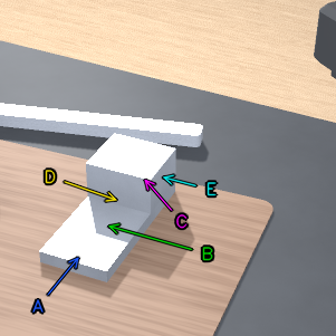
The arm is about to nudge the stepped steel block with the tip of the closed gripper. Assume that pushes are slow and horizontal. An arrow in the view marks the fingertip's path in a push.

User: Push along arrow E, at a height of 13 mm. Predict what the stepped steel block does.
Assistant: It slides, and turns counterclockwise by about 15° (seen from above).
